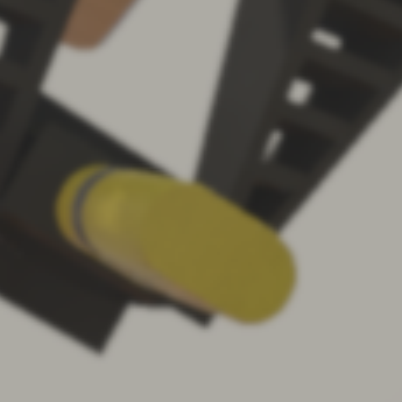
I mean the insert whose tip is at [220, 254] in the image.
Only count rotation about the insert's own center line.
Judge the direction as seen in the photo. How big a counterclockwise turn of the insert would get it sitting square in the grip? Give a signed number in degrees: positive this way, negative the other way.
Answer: 12
